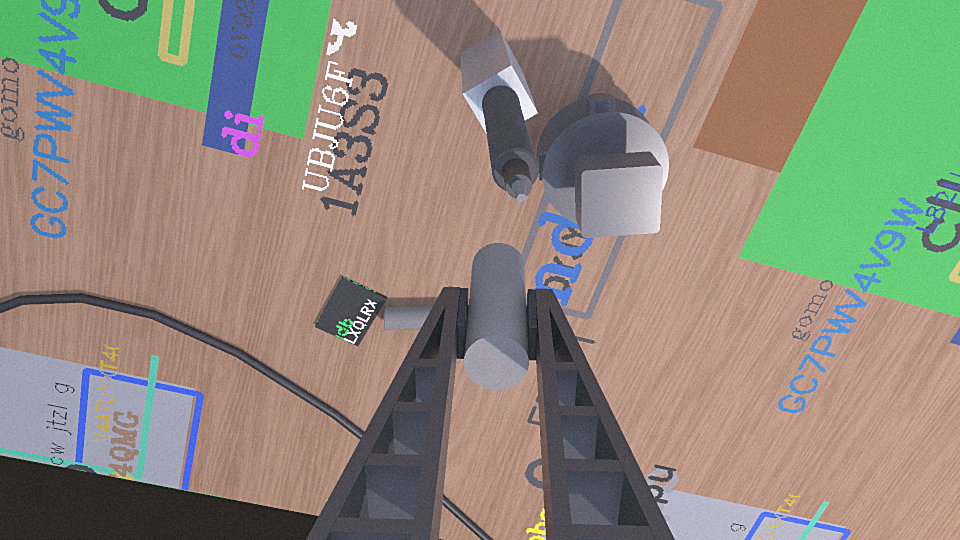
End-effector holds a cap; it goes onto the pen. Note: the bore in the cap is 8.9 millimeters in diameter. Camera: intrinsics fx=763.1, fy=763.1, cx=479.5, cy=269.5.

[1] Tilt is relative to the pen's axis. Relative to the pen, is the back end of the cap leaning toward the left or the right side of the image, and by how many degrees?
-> Toward the left side, 4 degrees

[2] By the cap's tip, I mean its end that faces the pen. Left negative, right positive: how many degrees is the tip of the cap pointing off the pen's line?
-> 4°

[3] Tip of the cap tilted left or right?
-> Right

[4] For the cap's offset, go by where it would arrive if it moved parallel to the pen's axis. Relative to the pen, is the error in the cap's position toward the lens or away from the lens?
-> Away from the lens

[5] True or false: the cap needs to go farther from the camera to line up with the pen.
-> False

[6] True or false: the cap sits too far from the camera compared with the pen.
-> True

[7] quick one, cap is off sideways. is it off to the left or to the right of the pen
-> to the left

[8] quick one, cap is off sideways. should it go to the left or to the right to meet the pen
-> to the right

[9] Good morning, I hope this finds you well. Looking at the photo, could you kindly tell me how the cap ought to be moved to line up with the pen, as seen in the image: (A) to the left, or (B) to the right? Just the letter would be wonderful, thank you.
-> B
